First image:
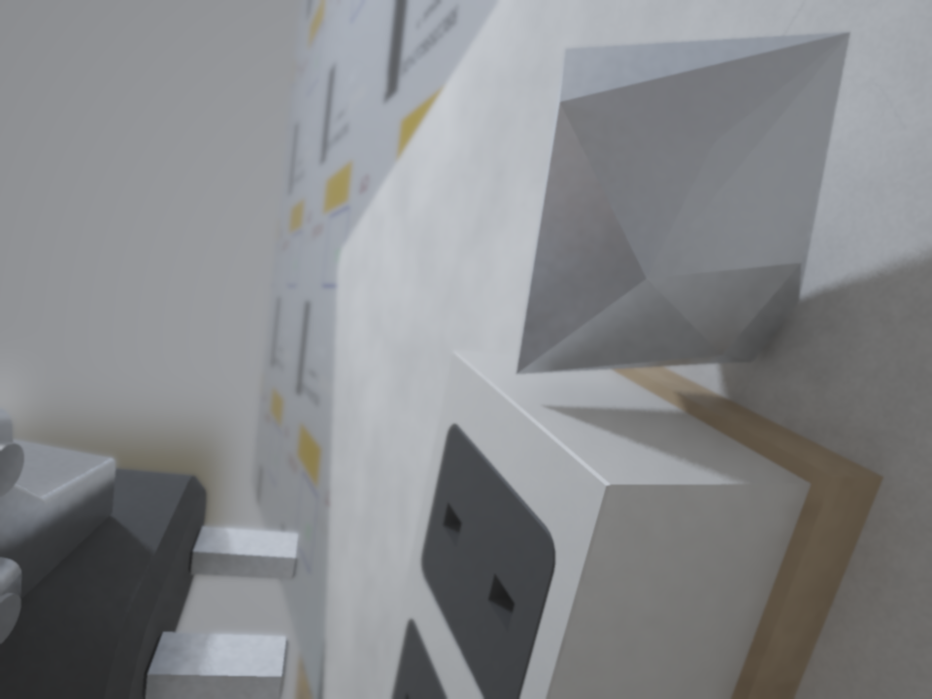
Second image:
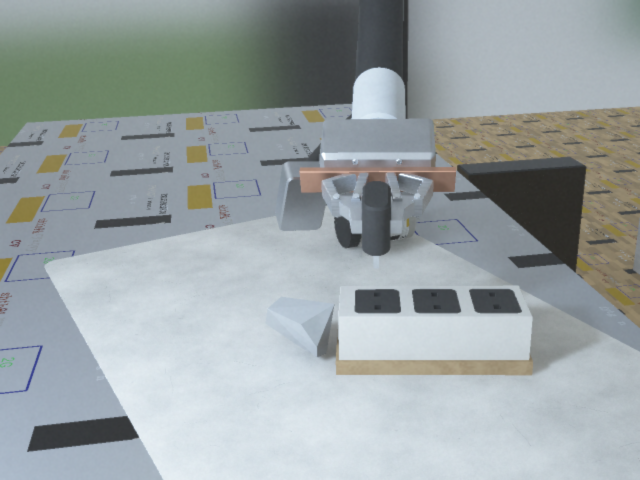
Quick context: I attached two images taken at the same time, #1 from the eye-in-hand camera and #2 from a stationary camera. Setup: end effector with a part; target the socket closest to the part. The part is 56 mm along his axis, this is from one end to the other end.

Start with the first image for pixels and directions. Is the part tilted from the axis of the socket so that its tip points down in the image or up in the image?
down

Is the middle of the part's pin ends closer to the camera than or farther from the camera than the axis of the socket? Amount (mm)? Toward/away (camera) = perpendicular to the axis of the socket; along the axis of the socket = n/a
closer, 7.3 mm

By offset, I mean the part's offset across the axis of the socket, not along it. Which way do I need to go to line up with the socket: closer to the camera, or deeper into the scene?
Deeper into the scene.

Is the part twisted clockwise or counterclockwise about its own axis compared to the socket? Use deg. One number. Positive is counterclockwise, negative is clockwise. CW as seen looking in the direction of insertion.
-2

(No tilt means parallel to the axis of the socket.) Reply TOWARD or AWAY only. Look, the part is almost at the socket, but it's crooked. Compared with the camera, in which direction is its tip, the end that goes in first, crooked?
TOWARD

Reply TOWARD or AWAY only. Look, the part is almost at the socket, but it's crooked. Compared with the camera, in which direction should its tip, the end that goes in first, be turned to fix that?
AWAY

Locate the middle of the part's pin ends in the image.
(293, 605)

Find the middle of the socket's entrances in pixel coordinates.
(474, 559)

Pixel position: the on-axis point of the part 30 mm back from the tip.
(49, 594)

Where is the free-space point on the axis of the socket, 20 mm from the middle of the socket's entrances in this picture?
(360, 566)

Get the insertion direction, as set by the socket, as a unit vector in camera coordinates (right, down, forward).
[0.91, 0.09, 0.41]

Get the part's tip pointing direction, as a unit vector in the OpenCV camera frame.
[0.96, 0.14, 0.24]

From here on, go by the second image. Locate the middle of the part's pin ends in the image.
(376, 258)

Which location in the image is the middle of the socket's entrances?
(377, 300)

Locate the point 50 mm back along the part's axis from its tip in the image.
(376, 201)

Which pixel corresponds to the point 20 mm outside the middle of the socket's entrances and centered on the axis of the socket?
(377, 277)

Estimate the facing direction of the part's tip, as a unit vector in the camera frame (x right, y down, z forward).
[0.03, 0.85, 0.53]

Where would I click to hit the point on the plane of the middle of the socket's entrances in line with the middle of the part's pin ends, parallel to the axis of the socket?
(376, 295)

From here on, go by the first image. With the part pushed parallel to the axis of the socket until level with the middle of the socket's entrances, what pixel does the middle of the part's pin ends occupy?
(495, 589)

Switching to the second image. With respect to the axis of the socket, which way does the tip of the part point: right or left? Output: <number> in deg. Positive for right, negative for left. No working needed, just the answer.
0
